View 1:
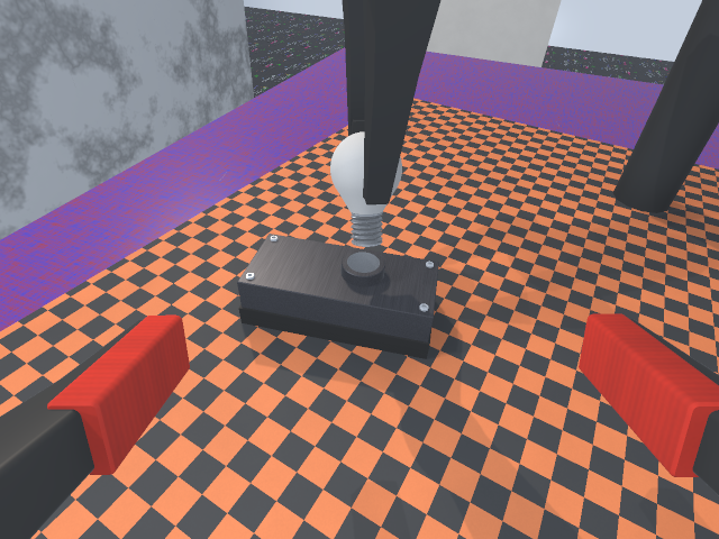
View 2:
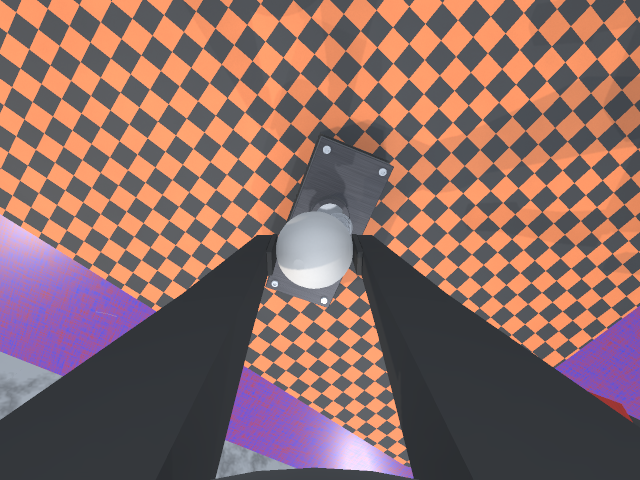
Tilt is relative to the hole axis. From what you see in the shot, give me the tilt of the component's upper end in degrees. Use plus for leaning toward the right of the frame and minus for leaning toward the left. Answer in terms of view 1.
-4°
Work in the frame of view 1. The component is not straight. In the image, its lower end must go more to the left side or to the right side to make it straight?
left
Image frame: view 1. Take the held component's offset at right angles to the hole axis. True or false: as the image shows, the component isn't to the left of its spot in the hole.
True
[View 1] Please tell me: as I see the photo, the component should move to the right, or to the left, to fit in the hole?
To the left
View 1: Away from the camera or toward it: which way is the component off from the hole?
toward
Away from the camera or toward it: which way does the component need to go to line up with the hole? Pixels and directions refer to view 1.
away
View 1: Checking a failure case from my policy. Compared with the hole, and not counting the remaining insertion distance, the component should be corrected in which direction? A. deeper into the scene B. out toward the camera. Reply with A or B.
A
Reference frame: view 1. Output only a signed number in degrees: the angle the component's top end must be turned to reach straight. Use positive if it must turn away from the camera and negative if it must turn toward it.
-21
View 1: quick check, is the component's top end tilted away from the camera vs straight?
yes
